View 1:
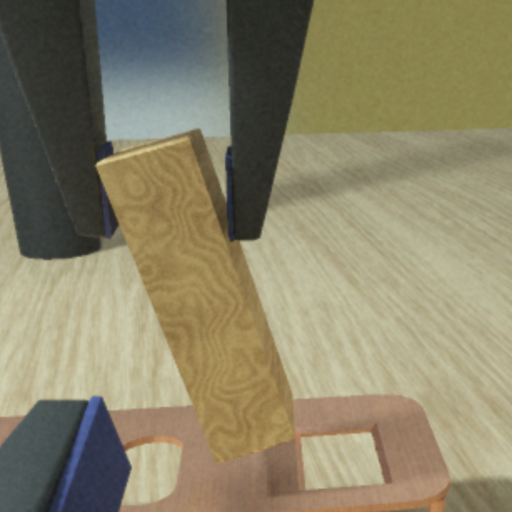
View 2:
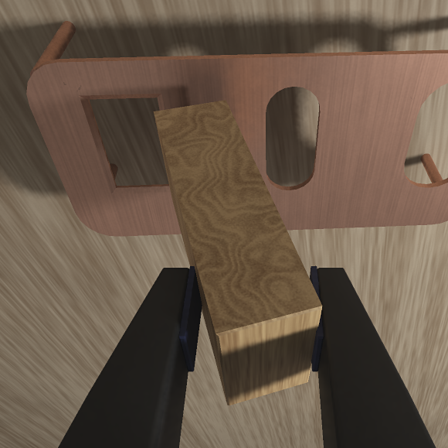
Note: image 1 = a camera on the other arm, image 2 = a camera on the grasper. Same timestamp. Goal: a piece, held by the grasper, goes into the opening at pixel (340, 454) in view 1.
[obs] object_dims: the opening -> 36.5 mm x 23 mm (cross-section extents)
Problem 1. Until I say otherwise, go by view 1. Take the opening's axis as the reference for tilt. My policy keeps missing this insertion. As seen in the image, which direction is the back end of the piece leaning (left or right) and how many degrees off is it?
Left, 14 degrees
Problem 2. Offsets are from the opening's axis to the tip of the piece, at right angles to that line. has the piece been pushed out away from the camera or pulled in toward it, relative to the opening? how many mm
pulled in toward the camera, 6.4 mm
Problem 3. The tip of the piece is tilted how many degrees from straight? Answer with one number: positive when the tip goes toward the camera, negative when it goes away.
+3°
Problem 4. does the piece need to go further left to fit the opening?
no
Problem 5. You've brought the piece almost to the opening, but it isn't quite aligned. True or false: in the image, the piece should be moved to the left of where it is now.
False
